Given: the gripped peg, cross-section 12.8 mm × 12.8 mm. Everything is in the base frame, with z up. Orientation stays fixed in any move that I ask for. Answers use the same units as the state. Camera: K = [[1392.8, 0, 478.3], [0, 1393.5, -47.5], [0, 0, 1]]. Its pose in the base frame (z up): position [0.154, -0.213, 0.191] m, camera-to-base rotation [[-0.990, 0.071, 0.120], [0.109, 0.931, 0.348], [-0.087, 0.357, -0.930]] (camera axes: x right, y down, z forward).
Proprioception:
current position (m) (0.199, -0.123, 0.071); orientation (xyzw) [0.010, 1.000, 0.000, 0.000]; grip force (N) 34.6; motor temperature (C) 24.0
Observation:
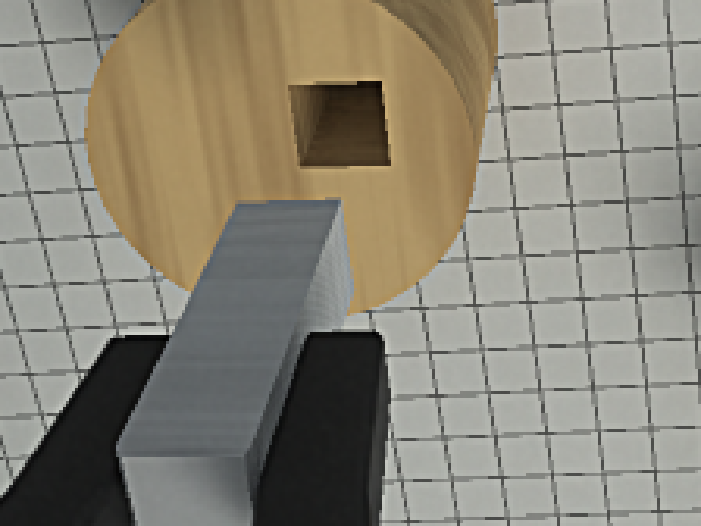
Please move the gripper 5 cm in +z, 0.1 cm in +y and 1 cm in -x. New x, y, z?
(0.189, -0.122, 0.121)
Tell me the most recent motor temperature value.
24.0 C
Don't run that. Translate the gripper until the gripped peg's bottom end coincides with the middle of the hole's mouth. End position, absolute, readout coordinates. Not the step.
(0.199, -0.124, 0.042)
